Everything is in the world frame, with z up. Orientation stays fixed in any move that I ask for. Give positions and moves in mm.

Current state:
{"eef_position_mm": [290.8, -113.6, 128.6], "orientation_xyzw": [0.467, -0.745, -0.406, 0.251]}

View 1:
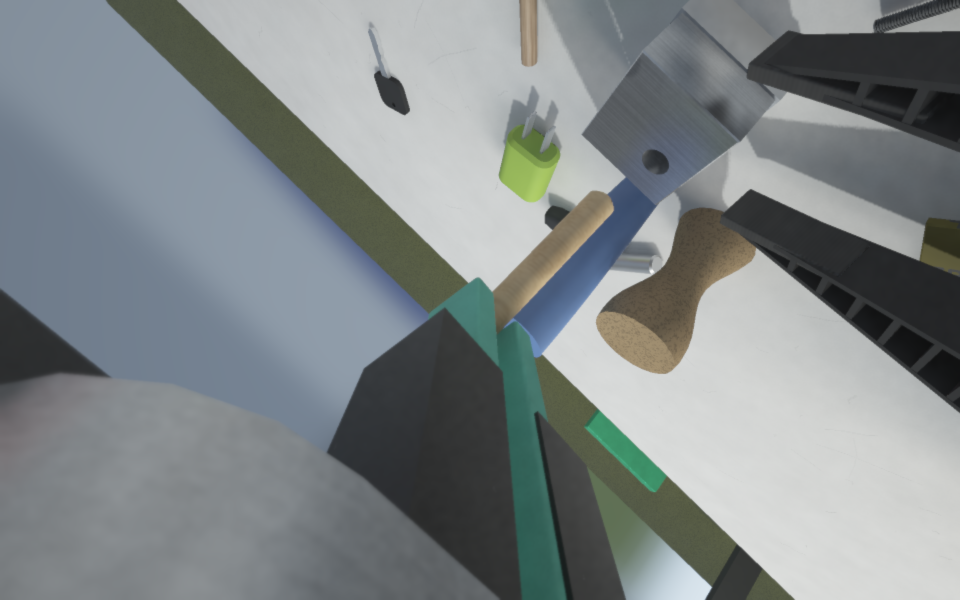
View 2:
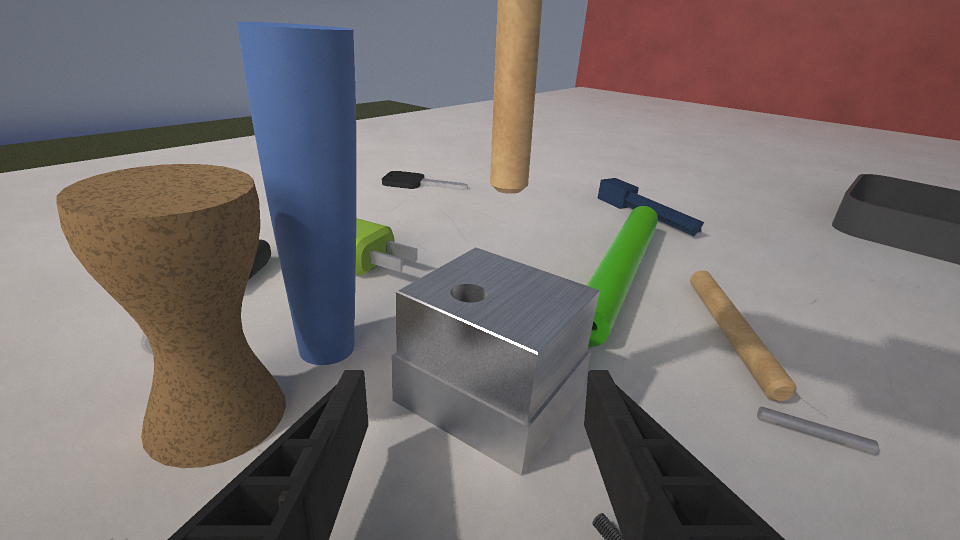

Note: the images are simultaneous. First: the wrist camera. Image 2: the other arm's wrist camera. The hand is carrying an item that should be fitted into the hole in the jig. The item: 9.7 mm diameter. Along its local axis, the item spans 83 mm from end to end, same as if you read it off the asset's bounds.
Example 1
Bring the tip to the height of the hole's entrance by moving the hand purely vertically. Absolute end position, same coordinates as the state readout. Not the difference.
[290.8, -113.6, 97.5]
